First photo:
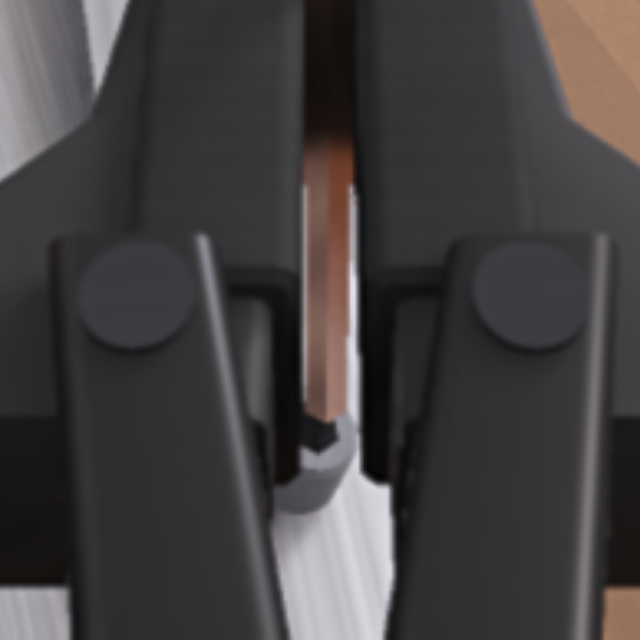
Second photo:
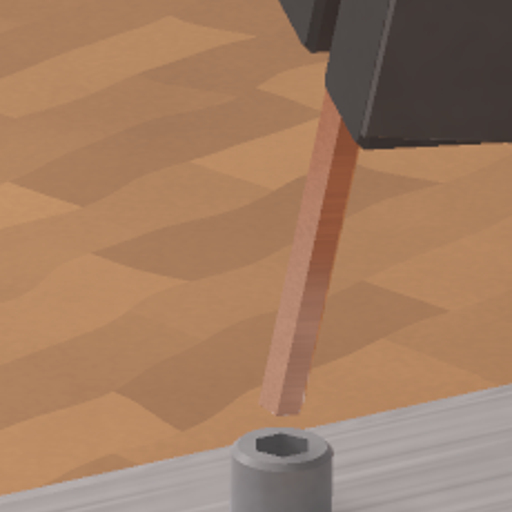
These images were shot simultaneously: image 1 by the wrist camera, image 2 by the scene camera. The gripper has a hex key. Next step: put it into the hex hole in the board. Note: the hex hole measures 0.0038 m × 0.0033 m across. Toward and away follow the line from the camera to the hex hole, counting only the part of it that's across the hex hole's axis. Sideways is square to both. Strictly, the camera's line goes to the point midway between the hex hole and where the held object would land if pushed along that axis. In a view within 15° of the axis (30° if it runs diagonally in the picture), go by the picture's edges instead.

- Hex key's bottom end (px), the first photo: (326, 401)
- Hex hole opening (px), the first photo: (312, 427)
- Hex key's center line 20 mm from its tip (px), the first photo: (327, 216)
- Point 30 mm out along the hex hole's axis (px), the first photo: (461, 125)
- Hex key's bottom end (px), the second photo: (280, 404)
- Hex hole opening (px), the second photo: (282, 445)
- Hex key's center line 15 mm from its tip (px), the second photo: (322, 214)
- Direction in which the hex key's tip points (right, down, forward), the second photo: [-0.07, 0.79, 0.61]
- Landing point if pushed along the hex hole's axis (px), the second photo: (279, 444)
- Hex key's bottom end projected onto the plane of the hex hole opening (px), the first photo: (314, 425)
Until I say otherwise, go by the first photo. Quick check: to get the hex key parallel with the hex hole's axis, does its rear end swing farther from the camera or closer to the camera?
Farther
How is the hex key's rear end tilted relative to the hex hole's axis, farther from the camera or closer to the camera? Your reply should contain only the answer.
Closer
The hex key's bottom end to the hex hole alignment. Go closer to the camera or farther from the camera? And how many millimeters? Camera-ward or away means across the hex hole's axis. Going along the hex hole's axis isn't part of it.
0 mm
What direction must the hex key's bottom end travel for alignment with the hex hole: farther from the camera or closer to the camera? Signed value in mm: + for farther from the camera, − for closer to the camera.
0
